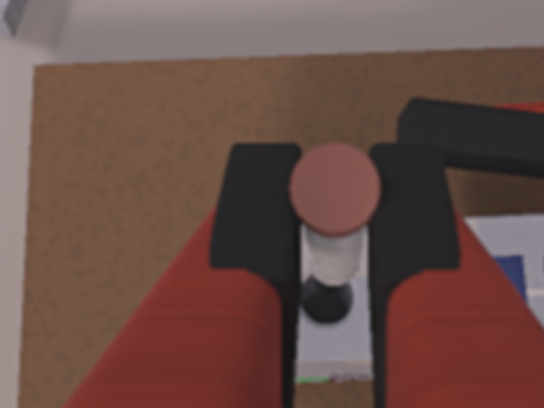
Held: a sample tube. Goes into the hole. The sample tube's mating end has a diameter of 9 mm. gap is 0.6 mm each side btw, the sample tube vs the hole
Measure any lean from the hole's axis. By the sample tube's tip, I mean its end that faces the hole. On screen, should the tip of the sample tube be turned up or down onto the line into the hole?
down

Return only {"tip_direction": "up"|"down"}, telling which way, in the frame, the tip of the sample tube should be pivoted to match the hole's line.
{"tip_direction": "down"}

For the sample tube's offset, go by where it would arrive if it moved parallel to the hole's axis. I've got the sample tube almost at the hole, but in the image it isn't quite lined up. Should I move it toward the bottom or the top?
bottom

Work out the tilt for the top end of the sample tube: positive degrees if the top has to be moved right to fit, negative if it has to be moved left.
+2°

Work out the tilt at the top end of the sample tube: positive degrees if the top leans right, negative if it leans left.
-2°

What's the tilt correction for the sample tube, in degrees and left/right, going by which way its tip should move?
2° left
